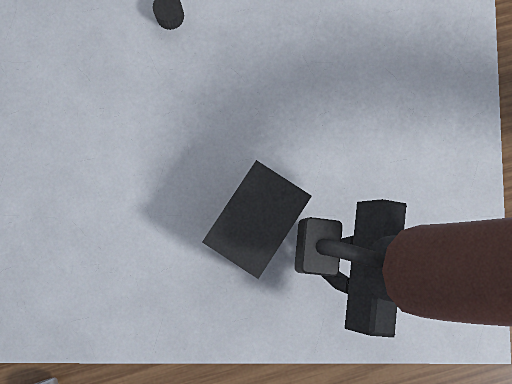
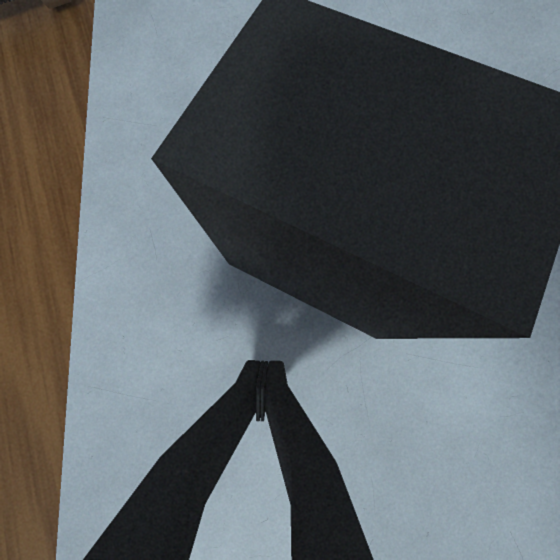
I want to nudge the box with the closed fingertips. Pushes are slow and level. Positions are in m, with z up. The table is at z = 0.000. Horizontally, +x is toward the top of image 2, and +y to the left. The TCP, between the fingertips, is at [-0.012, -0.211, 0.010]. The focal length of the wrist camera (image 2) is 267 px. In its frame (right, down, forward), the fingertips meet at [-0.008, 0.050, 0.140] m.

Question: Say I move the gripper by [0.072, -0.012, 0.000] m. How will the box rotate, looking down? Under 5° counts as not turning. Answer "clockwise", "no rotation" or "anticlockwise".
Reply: clockwise

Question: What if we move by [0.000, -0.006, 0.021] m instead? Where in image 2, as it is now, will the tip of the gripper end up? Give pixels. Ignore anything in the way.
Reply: [275, 380]

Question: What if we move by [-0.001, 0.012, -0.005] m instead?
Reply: [243, 375]
